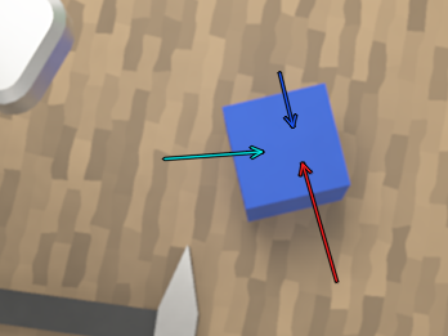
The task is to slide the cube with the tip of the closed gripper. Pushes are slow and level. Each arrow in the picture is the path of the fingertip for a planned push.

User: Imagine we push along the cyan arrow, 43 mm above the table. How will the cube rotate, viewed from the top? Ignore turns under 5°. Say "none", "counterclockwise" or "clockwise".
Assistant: none
